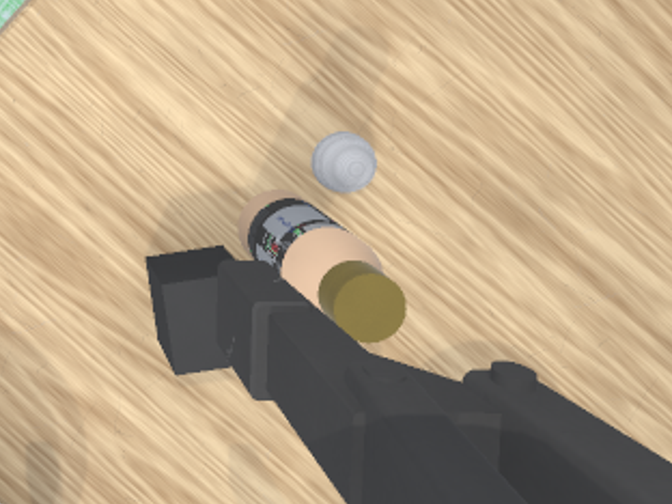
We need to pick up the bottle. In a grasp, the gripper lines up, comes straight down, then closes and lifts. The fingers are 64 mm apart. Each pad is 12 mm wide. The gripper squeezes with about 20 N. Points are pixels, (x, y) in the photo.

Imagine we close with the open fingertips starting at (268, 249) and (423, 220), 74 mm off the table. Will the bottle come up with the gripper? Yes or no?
No
